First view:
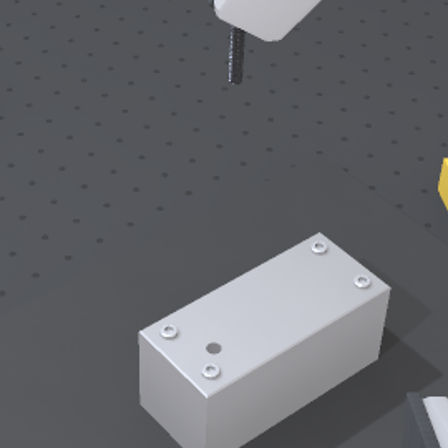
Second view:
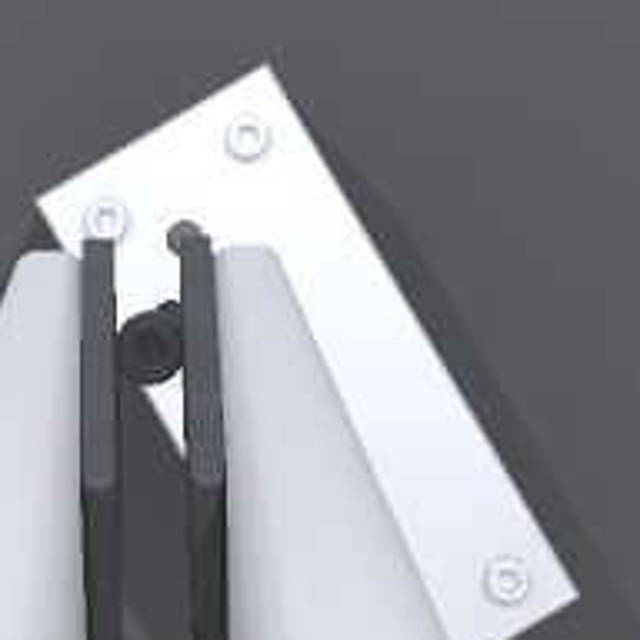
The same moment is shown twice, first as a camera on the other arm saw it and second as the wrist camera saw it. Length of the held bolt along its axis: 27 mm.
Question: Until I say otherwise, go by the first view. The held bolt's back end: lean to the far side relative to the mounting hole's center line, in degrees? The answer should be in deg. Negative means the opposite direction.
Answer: -2
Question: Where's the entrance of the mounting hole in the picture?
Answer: (213, 348)
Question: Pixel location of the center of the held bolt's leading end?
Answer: (235, 80)
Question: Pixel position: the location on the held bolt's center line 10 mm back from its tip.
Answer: (237, 40)
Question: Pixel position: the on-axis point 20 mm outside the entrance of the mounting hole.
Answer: (216, 291)
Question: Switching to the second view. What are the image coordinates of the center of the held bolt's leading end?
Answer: (171, 319)
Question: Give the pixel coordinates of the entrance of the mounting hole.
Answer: (185, 239)
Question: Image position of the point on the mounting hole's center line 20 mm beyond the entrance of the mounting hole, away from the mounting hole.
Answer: (182, 249)
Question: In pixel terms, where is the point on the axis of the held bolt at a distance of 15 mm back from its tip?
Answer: (159, 335)
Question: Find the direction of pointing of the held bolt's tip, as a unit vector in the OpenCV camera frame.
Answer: [0.02, 0.09, 1.00]
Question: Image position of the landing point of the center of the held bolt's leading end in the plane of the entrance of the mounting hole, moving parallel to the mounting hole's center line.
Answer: (186, 259)
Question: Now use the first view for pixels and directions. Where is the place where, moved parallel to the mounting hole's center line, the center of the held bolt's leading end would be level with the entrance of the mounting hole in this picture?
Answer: (221, 347)
